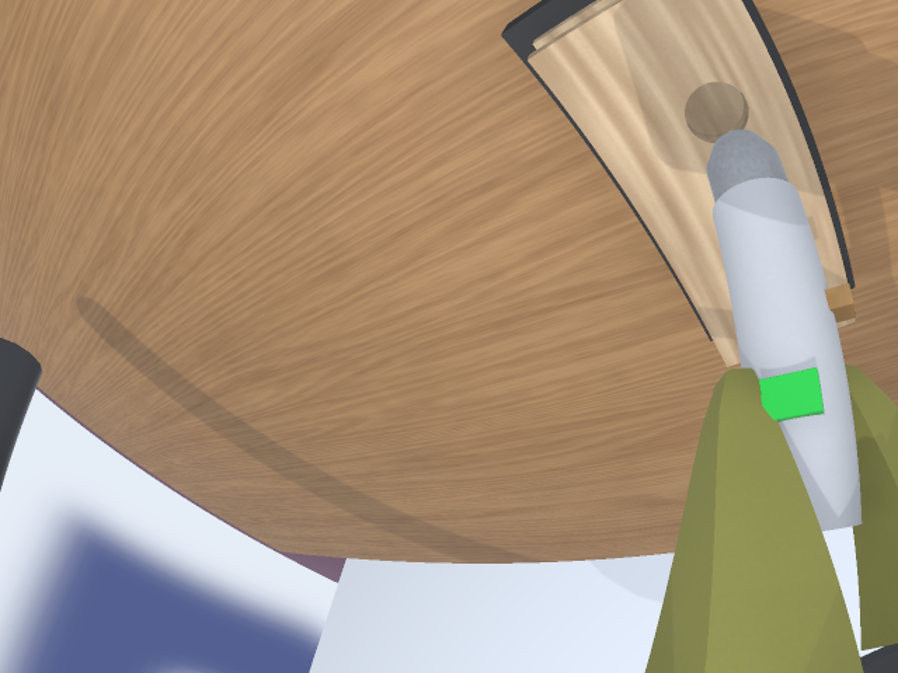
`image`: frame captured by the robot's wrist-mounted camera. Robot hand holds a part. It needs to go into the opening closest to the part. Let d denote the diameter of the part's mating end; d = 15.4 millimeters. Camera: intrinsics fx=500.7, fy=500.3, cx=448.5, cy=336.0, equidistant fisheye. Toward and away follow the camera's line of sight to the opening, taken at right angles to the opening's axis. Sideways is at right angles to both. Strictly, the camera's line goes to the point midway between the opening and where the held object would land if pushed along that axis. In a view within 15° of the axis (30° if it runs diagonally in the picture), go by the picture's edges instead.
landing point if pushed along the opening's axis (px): [717, 112]
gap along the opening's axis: 18.7 mm
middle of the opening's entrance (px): [717, 113]
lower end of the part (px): [736, 147]
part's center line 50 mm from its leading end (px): [796, 393]
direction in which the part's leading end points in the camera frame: [0.06, -0.93, 0.37]
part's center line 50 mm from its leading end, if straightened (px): [815, 329]
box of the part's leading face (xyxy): [712, 129, 761, 164]
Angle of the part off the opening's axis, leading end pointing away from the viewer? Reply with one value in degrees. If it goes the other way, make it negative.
-21
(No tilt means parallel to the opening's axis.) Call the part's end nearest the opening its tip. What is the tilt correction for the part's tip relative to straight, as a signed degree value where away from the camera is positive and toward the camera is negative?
+21°
